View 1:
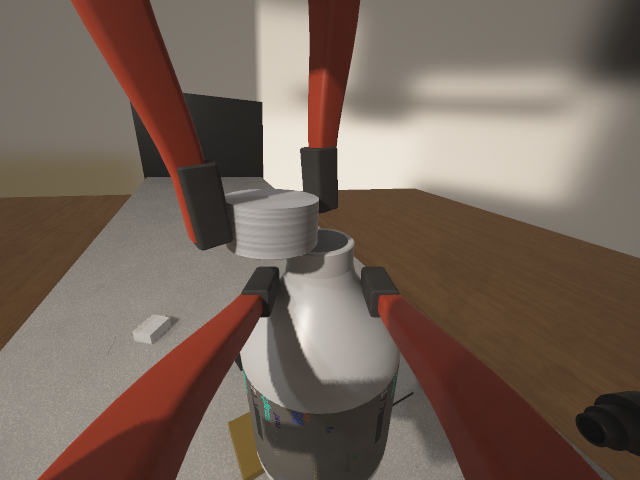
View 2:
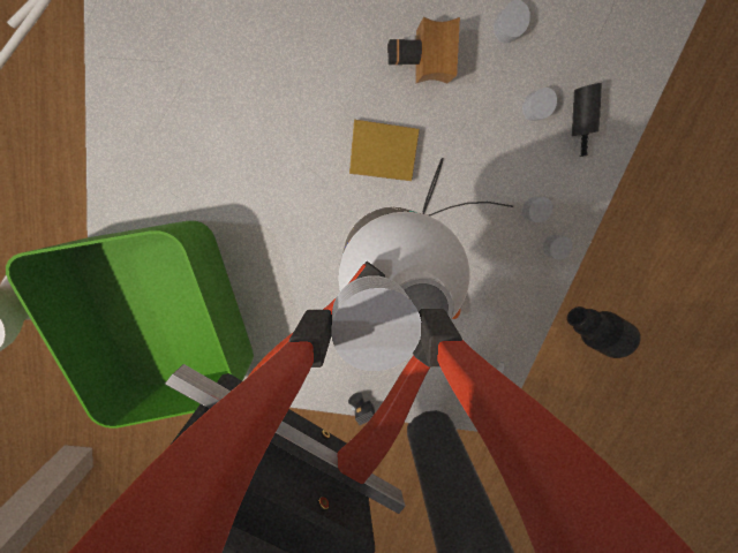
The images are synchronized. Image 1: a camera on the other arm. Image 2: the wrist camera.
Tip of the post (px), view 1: (319, 239)
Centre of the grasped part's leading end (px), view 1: (272, 241)
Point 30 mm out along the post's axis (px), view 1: (319, 156)
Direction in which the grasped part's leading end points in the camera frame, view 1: [-0.05, 0.93, 0.35]
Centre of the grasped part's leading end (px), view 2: (371, 313)
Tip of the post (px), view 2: (421, 309)
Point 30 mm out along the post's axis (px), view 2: (442, 348)
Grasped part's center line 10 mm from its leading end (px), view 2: (375, 325)
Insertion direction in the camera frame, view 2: [-0.04, -0.27, 0.96]
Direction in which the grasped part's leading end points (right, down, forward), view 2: [-0.10, -0.26, 0.96]
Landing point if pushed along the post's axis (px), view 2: (371, 309)
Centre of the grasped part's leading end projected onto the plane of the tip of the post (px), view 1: (273, 253)
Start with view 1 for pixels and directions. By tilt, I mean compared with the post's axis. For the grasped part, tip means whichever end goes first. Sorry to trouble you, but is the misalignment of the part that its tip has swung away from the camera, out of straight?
No
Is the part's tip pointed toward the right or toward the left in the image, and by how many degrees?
Toward the left, 3°
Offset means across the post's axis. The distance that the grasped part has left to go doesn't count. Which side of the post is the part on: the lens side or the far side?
the lens side
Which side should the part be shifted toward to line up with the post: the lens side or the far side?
the far side
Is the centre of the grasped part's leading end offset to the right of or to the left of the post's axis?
Left
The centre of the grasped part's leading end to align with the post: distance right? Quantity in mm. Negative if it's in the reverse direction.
16
